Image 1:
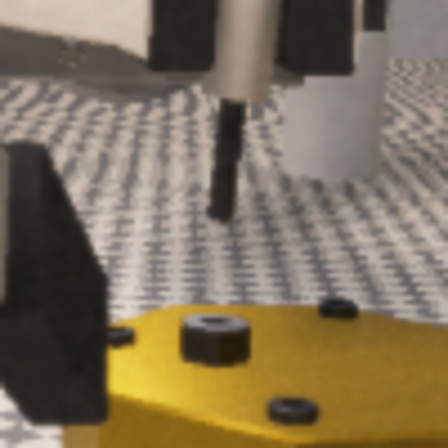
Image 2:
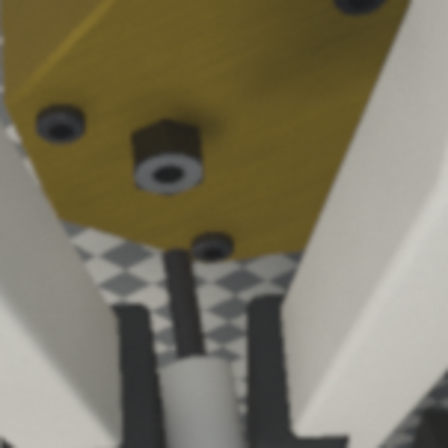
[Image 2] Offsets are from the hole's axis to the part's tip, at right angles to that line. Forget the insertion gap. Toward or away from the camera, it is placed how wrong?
Too much toward the camera

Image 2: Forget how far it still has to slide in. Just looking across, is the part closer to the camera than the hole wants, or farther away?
closer

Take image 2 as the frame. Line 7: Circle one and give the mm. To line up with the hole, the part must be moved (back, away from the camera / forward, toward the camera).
Back, away from the camera, 2.9 mm

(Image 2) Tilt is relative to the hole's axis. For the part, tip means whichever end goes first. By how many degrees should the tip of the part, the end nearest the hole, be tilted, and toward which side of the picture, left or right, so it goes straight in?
3° to the right

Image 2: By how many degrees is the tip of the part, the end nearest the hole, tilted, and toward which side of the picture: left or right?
3° to the left

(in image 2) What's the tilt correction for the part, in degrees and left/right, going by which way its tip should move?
3° right
